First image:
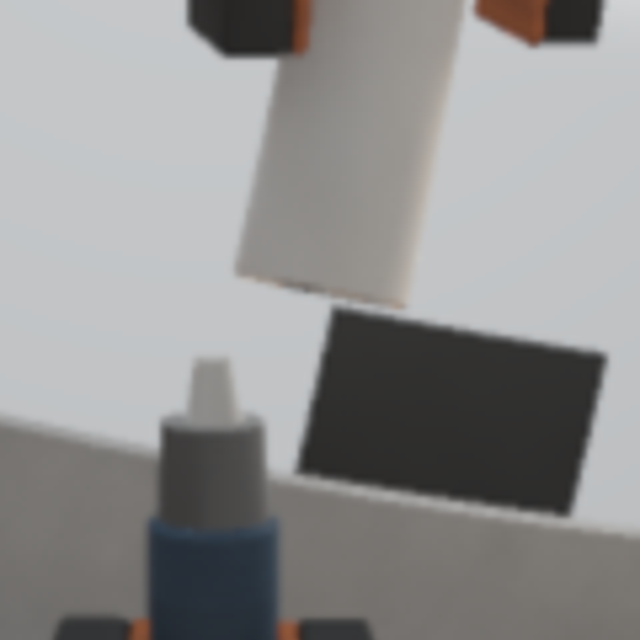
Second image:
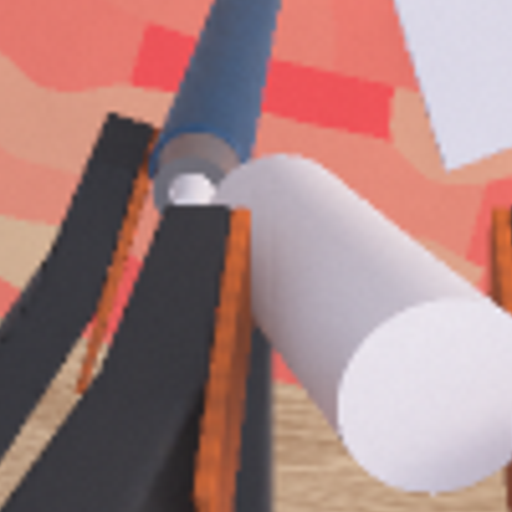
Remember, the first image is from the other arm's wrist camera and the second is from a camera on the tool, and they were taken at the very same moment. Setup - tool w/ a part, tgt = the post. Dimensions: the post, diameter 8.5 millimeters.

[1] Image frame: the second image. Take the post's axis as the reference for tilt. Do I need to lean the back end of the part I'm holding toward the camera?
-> No.

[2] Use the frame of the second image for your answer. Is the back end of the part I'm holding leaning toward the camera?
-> Yes.

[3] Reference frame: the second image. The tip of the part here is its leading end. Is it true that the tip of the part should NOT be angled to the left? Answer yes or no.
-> yes

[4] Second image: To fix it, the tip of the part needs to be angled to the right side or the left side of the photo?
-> It needs to be angled to the right side.

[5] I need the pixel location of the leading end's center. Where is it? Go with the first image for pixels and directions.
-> (319, 293)

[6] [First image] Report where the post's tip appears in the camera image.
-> (212, 356)

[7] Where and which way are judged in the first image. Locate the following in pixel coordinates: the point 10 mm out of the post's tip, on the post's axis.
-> (212, 223)

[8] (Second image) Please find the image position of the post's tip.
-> (187, 209)

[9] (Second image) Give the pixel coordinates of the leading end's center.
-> (278, 224)

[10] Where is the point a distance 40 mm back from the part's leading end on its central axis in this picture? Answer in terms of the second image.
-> (408, 362)

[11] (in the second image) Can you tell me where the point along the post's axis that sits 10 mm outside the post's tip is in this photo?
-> (177, 244)

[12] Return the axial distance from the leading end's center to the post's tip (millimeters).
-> 4 mm

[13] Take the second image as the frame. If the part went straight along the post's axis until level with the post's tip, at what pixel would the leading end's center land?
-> (279, 209)

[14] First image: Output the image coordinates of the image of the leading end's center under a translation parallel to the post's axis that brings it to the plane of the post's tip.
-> (319, 349)

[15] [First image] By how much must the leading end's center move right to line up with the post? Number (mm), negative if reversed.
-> -8

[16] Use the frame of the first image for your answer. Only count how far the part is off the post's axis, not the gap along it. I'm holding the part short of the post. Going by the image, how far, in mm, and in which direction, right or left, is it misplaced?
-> 8 mm, right
